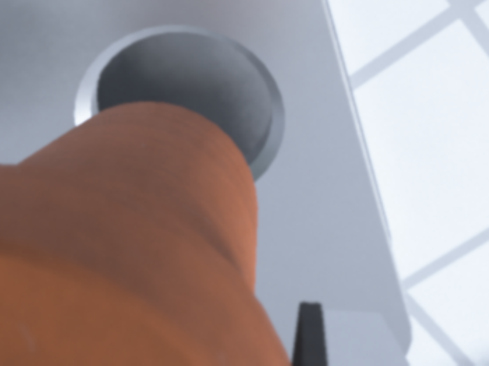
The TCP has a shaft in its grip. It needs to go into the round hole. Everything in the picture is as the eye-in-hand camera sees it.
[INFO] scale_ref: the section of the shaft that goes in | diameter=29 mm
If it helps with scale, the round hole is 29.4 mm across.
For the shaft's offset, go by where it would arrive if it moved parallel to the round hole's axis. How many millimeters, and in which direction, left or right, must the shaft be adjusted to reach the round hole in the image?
1.9 mm, right
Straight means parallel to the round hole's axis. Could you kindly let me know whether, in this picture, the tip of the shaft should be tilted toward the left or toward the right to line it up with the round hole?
The tip should be tilted toward the left.
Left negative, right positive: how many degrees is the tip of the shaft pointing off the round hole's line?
4.8°
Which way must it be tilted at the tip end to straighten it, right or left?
left
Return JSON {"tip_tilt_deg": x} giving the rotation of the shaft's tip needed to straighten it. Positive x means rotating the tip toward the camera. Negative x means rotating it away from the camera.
{"tip_tilt_deg": 20.9}
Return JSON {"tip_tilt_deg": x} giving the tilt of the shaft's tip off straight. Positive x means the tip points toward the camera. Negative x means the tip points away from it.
{"tip_tilt_deg": -20.9}
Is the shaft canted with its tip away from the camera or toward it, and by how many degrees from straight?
Tip away from the camera, 20.9°
